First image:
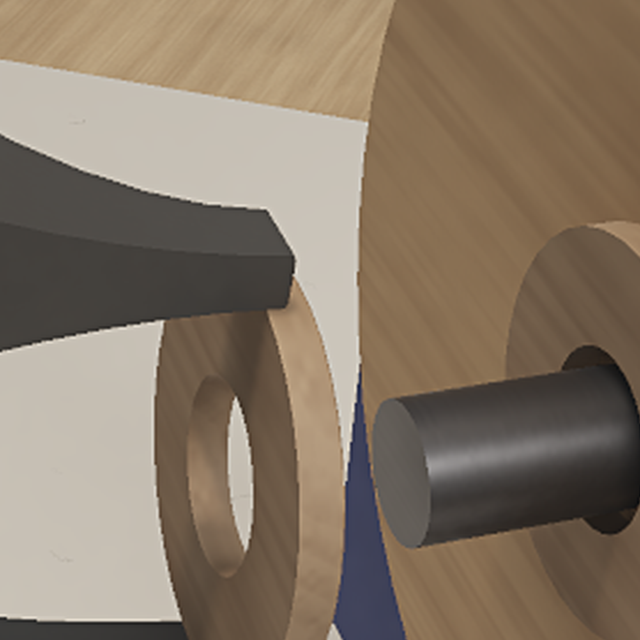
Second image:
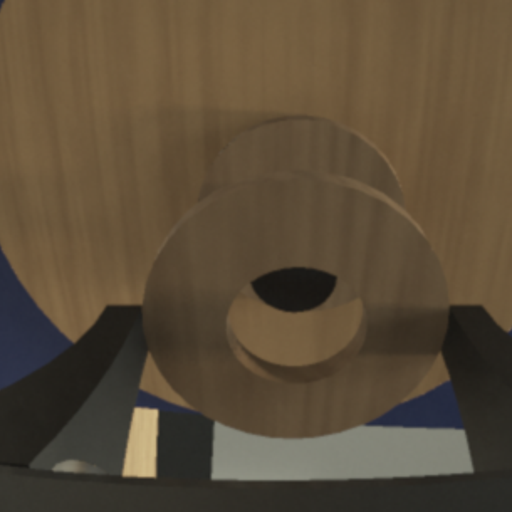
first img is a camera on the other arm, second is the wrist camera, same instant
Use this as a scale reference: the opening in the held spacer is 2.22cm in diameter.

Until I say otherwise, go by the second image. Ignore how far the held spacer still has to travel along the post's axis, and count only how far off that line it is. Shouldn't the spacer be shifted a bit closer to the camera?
No
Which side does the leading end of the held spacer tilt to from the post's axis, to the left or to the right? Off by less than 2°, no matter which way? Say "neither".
Left
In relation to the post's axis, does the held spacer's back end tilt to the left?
No
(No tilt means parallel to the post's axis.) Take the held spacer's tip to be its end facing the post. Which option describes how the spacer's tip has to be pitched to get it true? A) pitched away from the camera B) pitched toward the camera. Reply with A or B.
B
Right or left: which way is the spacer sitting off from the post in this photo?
right
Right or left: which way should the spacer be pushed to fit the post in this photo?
It should be pushed to the left.
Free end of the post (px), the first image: (399, 474)
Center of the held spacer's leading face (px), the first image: (260, 473)
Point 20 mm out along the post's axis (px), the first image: (230, 502)
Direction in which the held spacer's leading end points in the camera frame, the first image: [0.94, -0.10, 0.33]
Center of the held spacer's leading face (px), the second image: (295, 312)
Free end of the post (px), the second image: (292, 275)
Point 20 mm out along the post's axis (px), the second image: (283, 336)
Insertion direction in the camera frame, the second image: [0.10, -0.54, 0.84]
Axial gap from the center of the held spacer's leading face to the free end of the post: 1.59 cm
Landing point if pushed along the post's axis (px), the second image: (301, 266)
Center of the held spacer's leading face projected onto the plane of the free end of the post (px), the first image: (394, 451)
